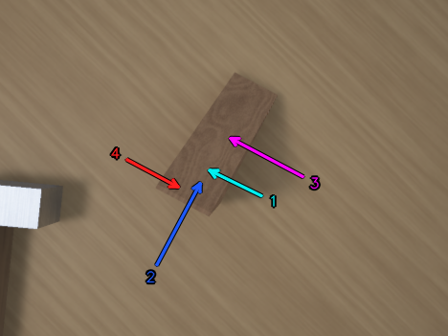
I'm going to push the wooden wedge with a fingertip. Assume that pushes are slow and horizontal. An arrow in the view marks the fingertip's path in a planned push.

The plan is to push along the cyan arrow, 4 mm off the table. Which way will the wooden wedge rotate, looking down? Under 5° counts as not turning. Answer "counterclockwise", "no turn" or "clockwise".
clockwise

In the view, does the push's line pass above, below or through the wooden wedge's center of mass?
Below it

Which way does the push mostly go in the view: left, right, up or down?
left
